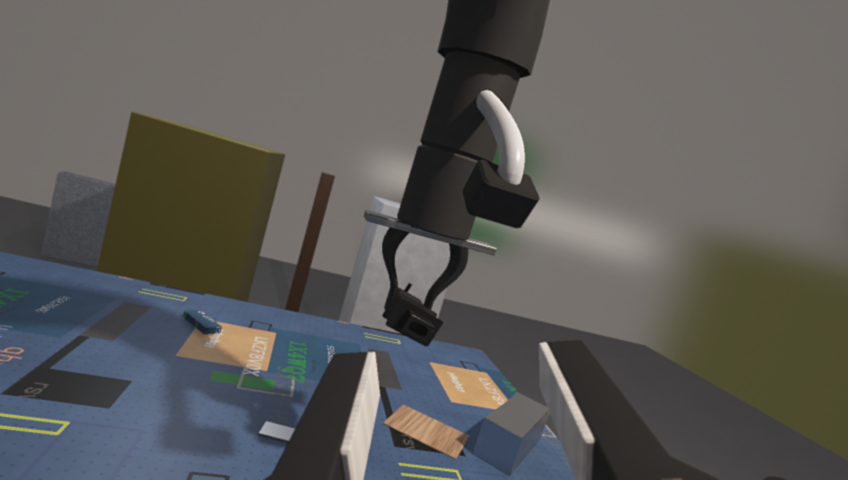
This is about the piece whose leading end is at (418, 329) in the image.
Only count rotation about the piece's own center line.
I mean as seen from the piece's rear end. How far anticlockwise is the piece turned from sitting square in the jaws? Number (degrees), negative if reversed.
+16
